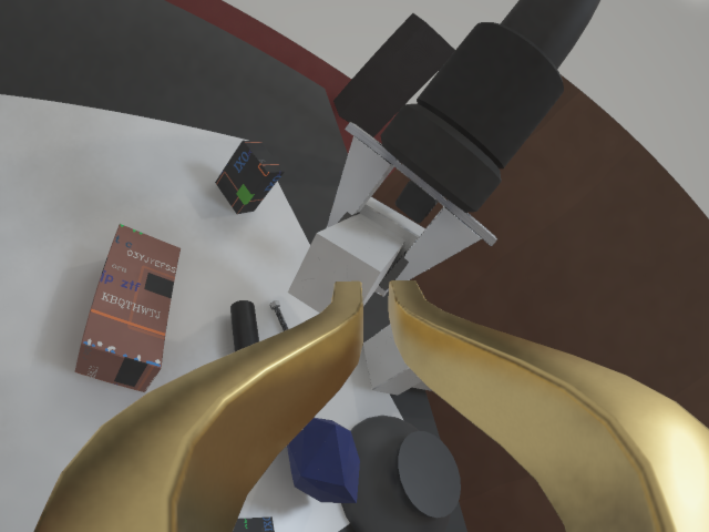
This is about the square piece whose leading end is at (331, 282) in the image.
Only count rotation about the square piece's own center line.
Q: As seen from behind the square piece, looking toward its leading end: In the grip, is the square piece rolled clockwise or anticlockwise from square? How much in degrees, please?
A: Clockwise, 9°

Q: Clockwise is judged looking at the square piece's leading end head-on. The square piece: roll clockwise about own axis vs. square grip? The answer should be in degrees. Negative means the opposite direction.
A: -9

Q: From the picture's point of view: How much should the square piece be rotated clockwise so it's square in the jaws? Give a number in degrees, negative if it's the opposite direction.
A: 9

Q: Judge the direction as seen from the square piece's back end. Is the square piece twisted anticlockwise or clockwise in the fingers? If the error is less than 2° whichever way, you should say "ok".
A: Clockwise
